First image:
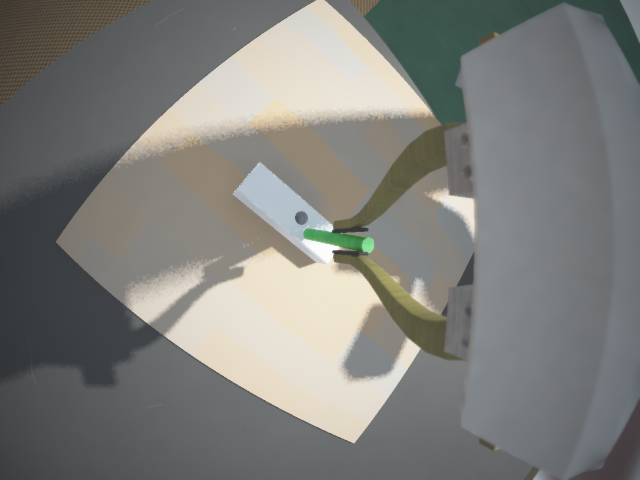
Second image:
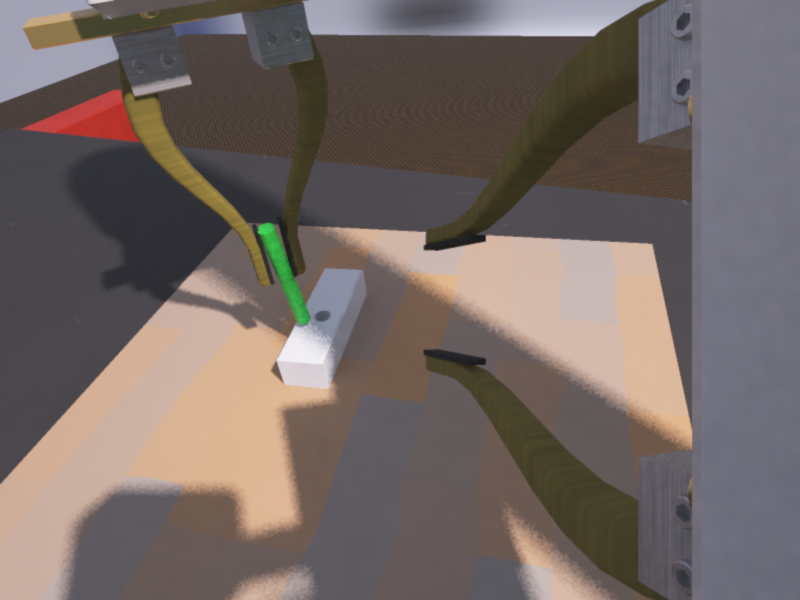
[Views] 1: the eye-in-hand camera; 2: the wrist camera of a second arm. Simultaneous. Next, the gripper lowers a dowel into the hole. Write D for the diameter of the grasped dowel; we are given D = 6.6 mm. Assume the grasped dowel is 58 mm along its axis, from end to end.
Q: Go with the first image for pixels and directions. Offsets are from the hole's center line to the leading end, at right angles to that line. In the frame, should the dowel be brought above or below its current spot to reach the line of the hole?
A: Above

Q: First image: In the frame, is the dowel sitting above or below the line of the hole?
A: Below

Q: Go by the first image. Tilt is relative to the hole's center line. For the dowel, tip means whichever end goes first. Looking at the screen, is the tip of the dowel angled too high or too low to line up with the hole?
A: Too high

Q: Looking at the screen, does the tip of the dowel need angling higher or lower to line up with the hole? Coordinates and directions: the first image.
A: Lower

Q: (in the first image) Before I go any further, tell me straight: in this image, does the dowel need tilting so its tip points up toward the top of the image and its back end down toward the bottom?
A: No

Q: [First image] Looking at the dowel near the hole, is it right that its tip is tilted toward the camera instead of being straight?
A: Yes

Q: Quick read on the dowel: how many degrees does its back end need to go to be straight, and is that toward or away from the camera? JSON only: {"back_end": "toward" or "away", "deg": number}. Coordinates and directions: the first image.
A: {"back_end": "toward", "deg": 5.0}

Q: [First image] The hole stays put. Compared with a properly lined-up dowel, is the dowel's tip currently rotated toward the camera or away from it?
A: The tip is rotated 5.0° toward the camera.
